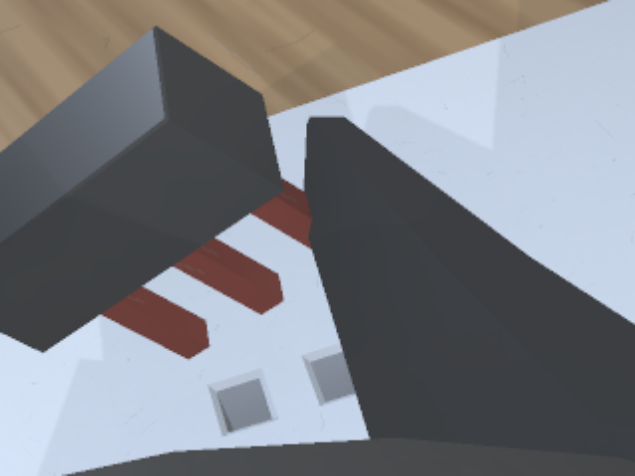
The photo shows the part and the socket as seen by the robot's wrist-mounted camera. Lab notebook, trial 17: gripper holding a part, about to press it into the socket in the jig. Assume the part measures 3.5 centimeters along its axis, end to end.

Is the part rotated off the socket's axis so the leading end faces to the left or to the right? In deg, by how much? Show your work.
Leading end at (270, 294)
30 mm back along its center line: (77, 186)
If it were straight, that would be at (205, 123)
The difference has a component of 143.7 px to the left
At about 9.45 px/mm, that's 143.7 / 9.45 = 15.2 mm
Its top leans asin(15.2 / 30) = 30° that way, so its leading end points to the right
So: right, 30°
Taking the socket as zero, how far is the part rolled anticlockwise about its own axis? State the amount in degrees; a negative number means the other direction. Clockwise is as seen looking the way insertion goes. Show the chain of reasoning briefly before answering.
Across its leading end, its midline runs from (186, 346) to (361, 237)
Matched to the socket, that would run from (189, 360) to (356, 224)
So it's rolled about 8° clockwise
So: -8
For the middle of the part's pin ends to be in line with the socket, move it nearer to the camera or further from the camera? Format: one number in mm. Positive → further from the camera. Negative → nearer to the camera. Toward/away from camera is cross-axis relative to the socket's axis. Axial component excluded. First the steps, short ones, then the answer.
Leading end at (270, 294), socket at (338, 371)
Gap along the axis ≈ 12.1 mm
Pushed straight in, it lands at (292, 352)
Its miss has a component of 31.8 px further from the camera
Scale that way ≈ 7.66 px/mm
Offset = 31.8 / 7.66 = 4.2 mm
So: -4.2
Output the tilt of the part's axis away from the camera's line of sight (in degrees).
48°
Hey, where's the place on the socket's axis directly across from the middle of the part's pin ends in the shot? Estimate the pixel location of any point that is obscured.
(318, 312)
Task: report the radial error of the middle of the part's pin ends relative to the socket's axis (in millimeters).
6.1 mm
